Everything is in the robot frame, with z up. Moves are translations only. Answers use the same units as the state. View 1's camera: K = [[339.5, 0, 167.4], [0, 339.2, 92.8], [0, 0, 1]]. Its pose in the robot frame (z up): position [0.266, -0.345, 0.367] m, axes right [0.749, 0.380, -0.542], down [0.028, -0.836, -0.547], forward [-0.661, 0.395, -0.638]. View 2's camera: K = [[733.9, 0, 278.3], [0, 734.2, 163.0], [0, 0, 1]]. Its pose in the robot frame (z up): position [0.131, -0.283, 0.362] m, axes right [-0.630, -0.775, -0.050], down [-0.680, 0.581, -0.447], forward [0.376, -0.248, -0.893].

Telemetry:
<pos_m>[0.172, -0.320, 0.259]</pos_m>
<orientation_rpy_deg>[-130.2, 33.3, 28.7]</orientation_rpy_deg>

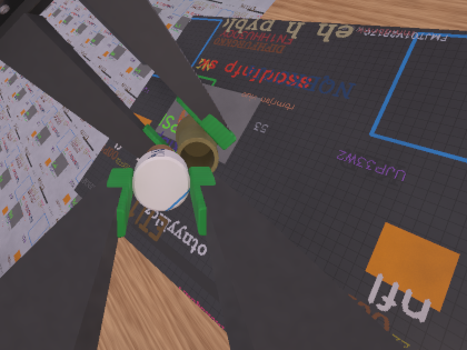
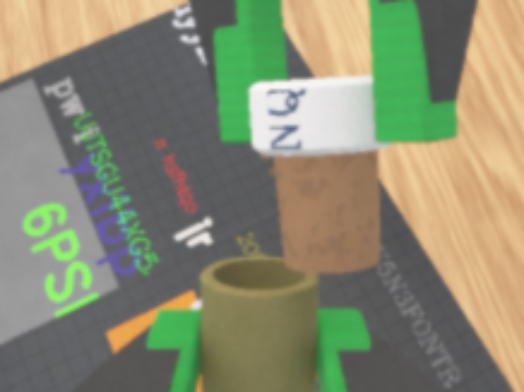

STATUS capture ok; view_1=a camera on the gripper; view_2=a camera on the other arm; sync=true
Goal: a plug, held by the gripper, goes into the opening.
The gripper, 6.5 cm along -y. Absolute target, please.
[0.172, -0.385, 0.259]
